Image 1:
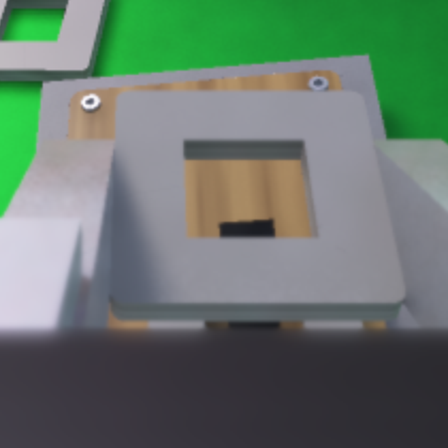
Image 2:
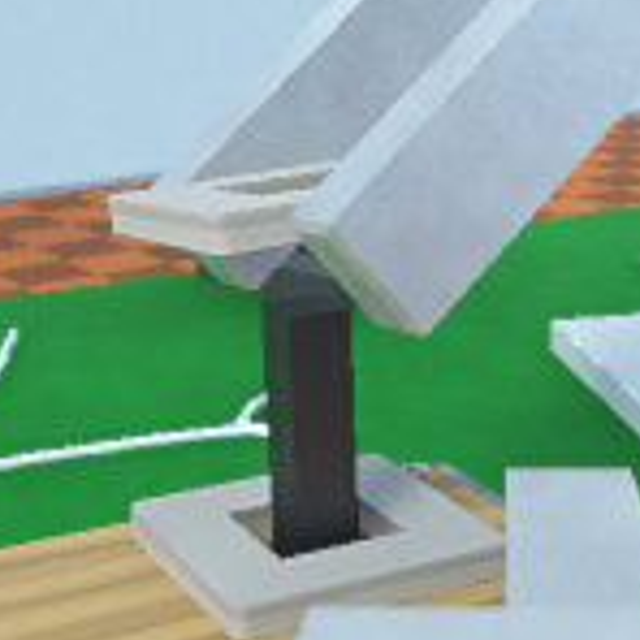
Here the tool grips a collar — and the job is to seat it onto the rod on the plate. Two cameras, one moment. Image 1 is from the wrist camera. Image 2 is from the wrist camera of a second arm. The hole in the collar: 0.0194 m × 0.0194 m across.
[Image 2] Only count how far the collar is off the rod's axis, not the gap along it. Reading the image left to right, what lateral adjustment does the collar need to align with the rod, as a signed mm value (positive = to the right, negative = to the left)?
-1 mm

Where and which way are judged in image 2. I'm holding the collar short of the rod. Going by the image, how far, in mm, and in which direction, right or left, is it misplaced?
1 mm, right

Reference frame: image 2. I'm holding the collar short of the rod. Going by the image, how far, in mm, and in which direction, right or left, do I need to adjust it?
1 mm, left

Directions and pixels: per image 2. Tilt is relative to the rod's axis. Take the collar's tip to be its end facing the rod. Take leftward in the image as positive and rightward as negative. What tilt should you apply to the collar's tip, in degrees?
5°

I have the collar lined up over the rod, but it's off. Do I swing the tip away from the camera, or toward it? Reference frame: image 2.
Away from the camera.

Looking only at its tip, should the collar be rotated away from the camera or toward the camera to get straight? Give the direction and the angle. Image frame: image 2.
Away from the camera, 5°
